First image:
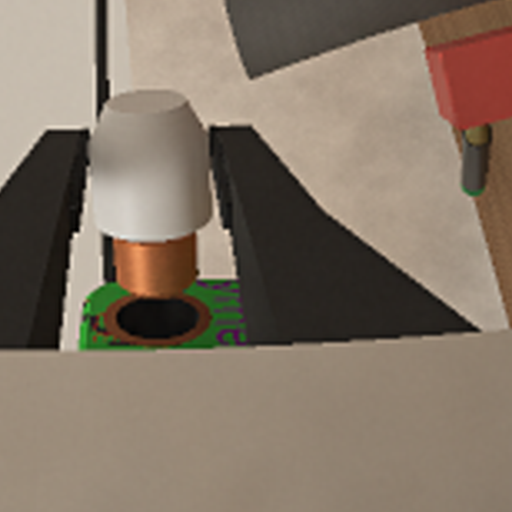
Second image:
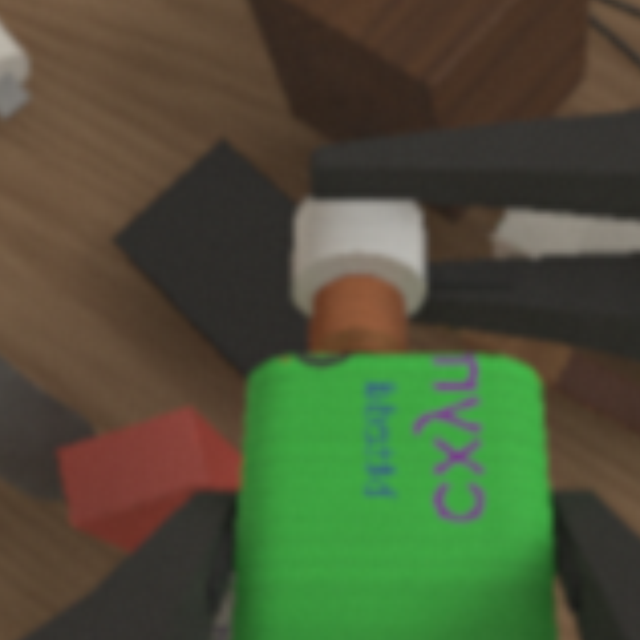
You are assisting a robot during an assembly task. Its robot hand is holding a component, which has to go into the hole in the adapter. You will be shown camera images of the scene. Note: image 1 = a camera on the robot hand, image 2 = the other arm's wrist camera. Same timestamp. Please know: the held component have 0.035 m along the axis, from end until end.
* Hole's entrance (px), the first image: (157, 317)
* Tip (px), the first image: (158, 285)
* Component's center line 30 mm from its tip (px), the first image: (147, 128)
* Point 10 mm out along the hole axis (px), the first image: (156, 269)
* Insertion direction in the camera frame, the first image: [0.02, 0.95, 0.30]
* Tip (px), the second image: (358, 367)
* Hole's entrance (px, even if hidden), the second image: (357, 404)
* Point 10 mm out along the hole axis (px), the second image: (358, 348)
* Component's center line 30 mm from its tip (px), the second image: (358, 214)
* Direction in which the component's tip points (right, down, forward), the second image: [0.02, 0.89, -0.46]
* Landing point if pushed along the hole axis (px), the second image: (357, 405)
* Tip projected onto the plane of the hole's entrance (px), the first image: (159, 317)
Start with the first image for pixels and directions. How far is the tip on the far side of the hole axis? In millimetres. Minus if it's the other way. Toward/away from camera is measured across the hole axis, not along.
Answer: 0.0
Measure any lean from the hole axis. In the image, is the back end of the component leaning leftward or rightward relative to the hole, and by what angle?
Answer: Leftward, 2.4°
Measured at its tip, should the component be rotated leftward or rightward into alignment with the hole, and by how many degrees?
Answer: Leftward, 2.4°
